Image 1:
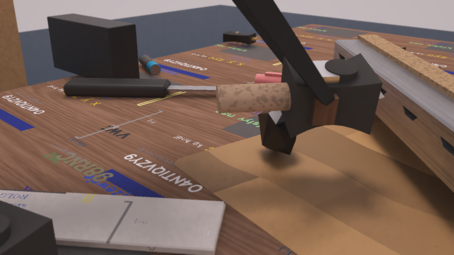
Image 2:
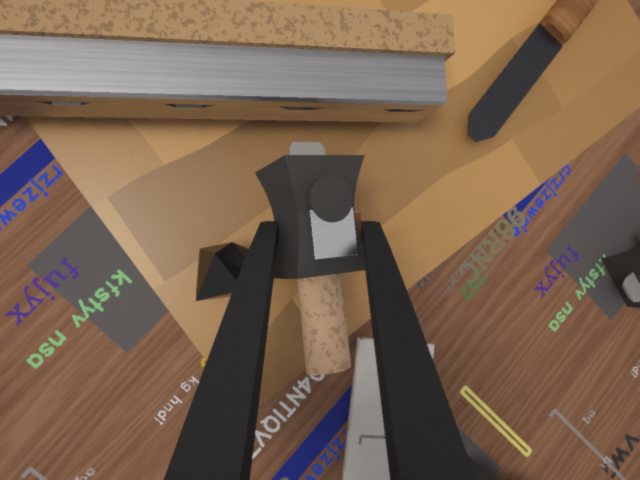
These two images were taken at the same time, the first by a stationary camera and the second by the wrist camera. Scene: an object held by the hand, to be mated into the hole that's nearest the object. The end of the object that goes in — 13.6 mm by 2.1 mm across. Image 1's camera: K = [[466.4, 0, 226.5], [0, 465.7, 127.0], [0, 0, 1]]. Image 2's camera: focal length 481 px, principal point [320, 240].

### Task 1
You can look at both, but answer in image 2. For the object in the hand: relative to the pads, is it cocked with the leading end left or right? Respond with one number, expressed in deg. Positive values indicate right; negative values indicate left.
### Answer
-6
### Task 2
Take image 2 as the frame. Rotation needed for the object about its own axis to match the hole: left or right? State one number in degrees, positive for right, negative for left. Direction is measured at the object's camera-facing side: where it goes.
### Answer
-14
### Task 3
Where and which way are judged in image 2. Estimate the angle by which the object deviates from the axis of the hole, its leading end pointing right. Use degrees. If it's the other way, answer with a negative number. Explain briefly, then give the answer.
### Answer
Leading end at [305, 142]
50 mm back along its center line: [320, 283]
If it were straight, that would be at [312, 284]
The difference has a component of 8.0 px right
At about 2.86 px/mm, that's 8.0 / 2.86 = 2.8 mm
Its back end leans asin(2.8 / 50) = 3° that way, so its leading end points left
So: -3
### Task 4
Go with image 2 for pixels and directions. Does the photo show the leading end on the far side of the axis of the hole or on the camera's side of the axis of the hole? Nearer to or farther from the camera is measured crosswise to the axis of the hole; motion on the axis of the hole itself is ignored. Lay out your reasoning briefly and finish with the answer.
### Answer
Image 2: leading end at [305, 142], hole at [300, 108]
Image 1: leading end at [380, 92], hole at [409, 114]
Let g be the gap along the axis, d the offset away from image 2's camera, and s the offset to the right in image 2
s ≈ 1.1 mm
In image 2 it looks 11.6 mm out along the axis: 0.96 g + 0.3 d = 11.6
In image 1 it looks -10.9 mm across the axis (down is positive): 0.99 d + 0.16 s = -10.9
Solving: g = 15.6 mm, d = -11.2 mm
So: Camera's side
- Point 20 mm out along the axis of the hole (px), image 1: [369, 115]
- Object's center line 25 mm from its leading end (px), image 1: [330, 94]
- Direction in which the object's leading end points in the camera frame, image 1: [0.99, -0.04, 0.10]
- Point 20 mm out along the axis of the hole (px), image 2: [303, 161]
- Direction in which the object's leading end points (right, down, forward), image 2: [-0.10, -0.99, 0.02]
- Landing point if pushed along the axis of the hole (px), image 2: [303, 98]
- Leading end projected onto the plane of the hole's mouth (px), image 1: [411, 92]
